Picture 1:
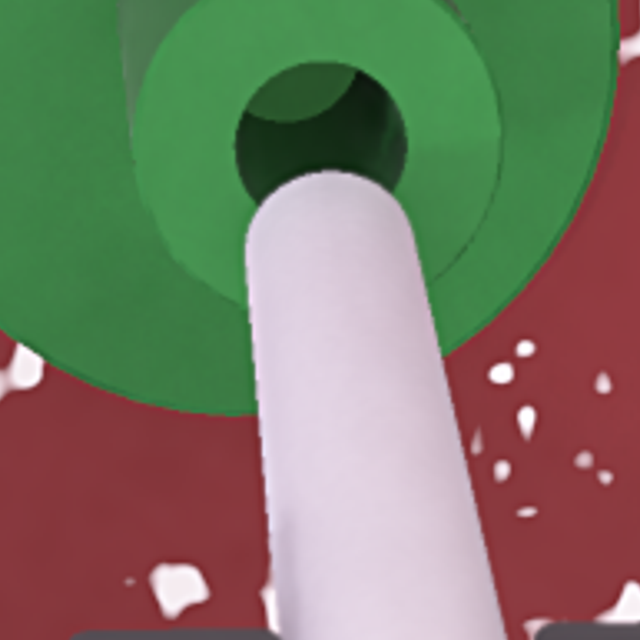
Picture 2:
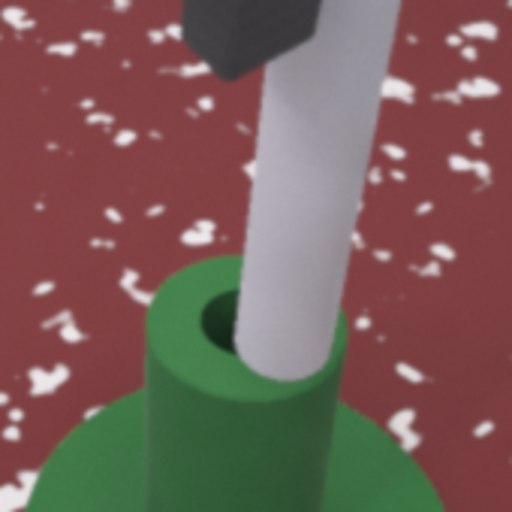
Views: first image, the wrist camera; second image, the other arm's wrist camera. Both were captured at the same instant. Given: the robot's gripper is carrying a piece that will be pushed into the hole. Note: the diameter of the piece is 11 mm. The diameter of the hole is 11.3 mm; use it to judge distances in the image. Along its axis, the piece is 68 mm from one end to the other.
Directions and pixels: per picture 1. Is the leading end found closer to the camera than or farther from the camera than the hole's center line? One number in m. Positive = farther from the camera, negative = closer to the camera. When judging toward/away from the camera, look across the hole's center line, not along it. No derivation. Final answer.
0.0061
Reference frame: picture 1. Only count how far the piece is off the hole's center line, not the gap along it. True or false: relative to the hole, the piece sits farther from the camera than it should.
True
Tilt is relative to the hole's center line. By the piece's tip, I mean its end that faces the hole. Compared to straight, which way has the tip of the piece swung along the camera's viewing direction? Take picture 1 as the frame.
Toward the camera
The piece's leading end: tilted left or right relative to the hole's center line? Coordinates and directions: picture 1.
right
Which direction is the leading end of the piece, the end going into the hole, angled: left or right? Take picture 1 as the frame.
right
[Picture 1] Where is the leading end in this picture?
(330,252)
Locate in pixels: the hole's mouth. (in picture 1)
(321,147)
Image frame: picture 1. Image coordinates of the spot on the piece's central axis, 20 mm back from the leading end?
(351,390)
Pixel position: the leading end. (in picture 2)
(282,341)
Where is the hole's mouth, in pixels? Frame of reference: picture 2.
(246,321)
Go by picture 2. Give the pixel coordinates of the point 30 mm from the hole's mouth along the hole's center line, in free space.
(263,120)
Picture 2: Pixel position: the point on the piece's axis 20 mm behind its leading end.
(301,223)
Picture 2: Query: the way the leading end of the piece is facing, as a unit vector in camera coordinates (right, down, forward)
[0.00, 0.69, 0.72]
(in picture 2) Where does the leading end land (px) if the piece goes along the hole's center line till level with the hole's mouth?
(281,353)
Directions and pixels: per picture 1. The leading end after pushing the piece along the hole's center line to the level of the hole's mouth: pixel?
(326,242)
